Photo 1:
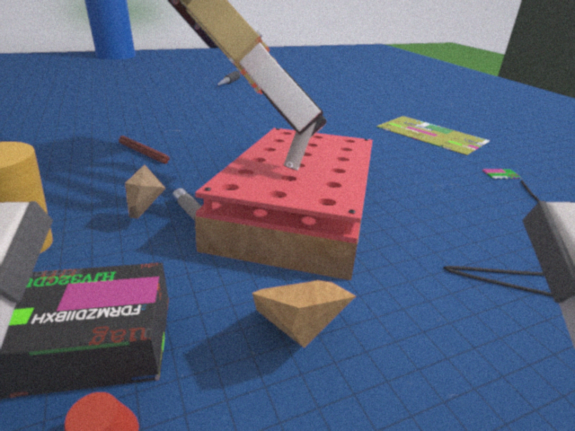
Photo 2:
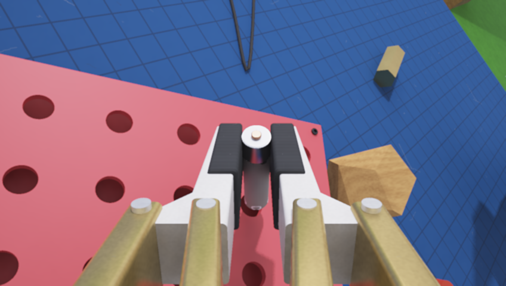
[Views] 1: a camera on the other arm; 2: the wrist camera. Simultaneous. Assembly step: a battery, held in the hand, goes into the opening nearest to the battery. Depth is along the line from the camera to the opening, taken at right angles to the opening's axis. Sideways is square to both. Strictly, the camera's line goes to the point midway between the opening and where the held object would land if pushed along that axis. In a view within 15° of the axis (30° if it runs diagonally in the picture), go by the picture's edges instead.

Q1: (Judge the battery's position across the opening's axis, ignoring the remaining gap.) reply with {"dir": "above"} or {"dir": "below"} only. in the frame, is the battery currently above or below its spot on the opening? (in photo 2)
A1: {"dir": "above"}

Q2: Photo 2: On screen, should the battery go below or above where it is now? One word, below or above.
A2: below

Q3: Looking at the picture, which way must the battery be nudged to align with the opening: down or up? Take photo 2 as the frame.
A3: Down

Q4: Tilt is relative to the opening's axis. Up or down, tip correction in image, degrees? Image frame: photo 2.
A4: Up 24°

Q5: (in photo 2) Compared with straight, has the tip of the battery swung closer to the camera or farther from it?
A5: farther

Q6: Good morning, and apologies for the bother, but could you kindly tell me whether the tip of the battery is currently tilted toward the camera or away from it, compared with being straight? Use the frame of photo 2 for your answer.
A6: Away
